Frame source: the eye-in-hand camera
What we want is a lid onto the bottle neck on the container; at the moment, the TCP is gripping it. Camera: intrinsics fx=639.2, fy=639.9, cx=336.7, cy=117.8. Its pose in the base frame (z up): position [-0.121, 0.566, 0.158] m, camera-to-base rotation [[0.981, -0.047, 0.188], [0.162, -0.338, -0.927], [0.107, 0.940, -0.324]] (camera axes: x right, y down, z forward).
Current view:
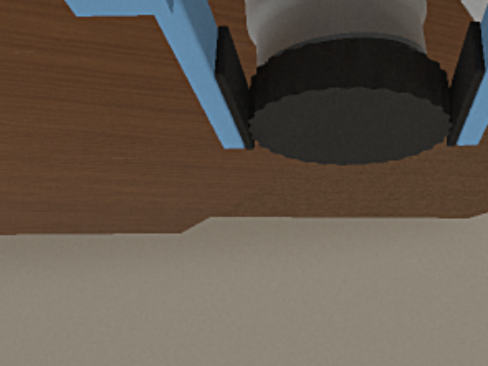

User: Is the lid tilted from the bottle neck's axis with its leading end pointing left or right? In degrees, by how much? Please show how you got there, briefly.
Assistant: Leading end at (349, 89)
10 mm back along its center line: (349, 124)
If it were straight, that would be at (353, 125)
The difference has a component of 3.7 px left
At about 3.85 px/mm, that's 3.7 / 3.85 = 1.0 mm
Its back end leans asin(1.0 / 10) = 6° that way, so its leading end points right
Final answer: right, 6°
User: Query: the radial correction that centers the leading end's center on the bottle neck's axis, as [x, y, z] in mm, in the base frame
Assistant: [-0.8, -1.0, 0.0]
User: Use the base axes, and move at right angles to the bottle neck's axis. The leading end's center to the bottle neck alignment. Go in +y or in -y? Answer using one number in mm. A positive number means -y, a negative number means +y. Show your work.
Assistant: Move right ≈ -1.0 mm, along [0.98, 0.22, 0.00]
Move away from the camera ≈ 0.8 mm, along [0.22, -0.98, 0.00]
y: -1.0 × 0.22 + 0.8 × -0.98 = -1.0 mm
Final answer: 1.0
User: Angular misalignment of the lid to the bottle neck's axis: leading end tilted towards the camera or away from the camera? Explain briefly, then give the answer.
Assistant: If it were straight, the lid would be seen about 69° from end-on
It's seen about 64° from end-on
Its back end leans 69 - 64 = 5° towards the camera, so its leading end points away from the camera
Final answer: away
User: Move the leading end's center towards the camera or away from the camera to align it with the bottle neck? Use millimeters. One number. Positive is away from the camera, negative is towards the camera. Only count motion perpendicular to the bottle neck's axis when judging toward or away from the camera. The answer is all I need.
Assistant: 0.8
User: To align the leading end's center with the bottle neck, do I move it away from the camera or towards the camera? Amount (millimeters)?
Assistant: away, 0.8 mm
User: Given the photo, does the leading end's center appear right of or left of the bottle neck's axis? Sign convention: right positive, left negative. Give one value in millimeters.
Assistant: 1.0
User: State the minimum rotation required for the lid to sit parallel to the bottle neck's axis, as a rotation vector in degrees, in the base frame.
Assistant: [3, 6, 0]
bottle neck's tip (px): (343, 74)
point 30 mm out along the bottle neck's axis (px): (356, 182)
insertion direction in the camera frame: [-0.11, -0.94, 0.32]
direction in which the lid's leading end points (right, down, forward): [-0.01, -0.92, 0.40]
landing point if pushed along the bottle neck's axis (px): (347, 72)
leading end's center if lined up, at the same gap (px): (345, 91)
